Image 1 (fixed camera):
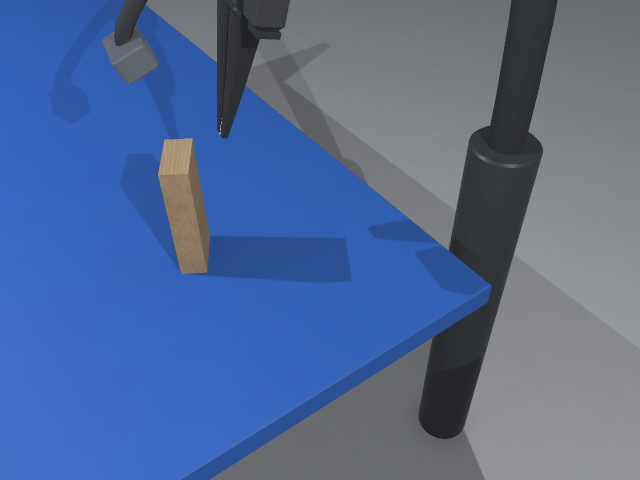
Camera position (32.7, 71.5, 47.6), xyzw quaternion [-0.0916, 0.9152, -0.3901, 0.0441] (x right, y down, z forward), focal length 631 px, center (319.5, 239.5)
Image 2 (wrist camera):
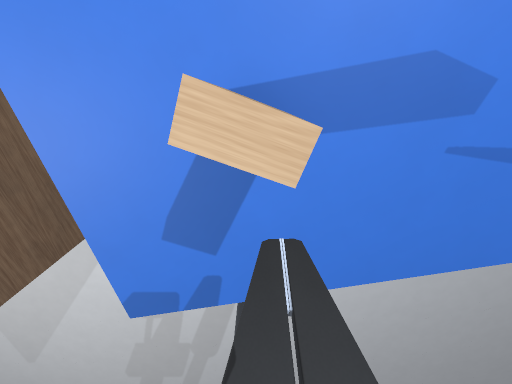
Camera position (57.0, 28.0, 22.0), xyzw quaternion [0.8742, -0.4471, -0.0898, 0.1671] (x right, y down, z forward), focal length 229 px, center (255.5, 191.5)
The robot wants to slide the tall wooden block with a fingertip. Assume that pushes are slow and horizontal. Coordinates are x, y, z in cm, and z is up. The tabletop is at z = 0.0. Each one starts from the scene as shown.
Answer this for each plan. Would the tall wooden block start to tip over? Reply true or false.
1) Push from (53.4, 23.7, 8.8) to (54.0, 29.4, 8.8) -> true
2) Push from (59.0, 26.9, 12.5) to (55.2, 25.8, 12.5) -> true
